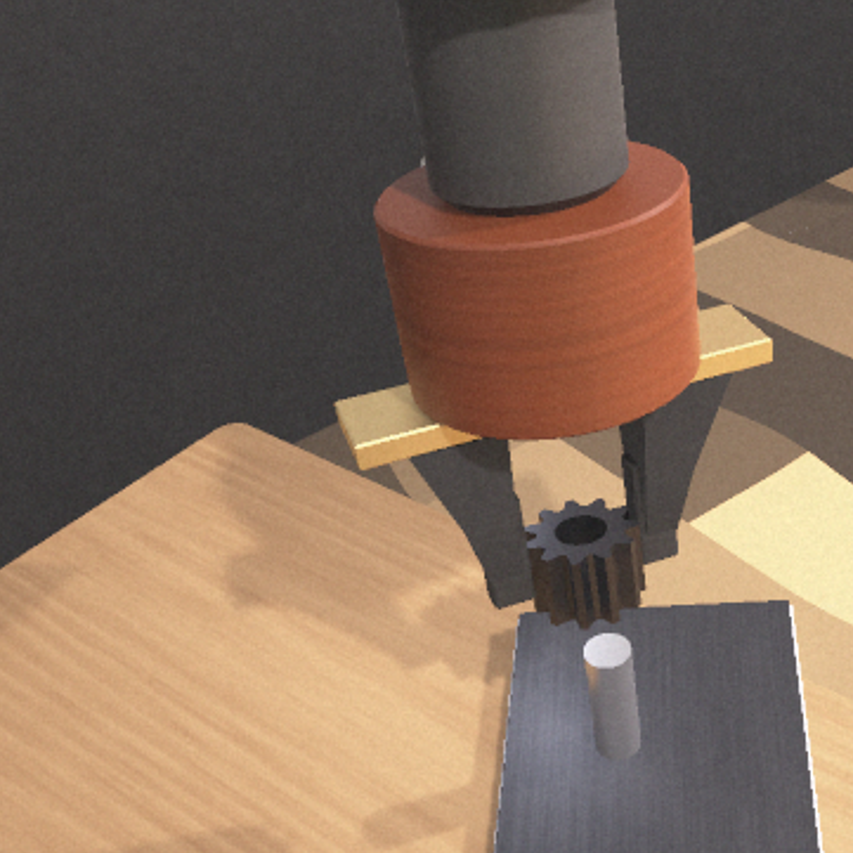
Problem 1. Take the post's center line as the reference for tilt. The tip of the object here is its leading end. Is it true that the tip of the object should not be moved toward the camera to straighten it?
Yes
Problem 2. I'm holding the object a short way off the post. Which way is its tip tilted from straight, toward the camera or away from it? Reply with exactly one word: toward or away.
toward
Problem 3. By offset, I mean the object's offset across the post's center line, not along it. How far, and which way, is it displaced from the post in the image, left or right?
2.7 mm left
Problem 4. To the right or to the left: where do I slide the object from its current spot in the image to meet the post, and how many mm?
To the right, 2.7 mm
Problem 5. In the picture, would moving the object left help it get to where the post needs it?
No
